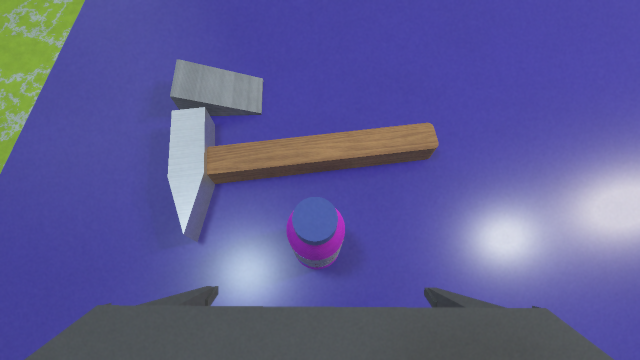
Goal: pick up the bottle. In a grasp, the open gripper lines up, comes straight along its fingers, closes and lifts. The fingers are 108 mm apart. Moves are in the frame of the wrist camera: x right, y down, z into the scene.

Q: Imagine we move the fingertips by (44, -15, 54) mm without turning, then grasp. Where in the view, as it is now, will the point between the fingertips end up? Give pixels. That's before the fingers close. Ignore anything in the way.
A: (383, 241)

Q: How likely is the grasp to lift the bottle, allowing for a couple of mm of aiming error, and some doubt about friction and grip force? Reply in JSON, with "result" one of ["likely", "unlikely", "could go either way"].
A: {"result": "unlikely"}
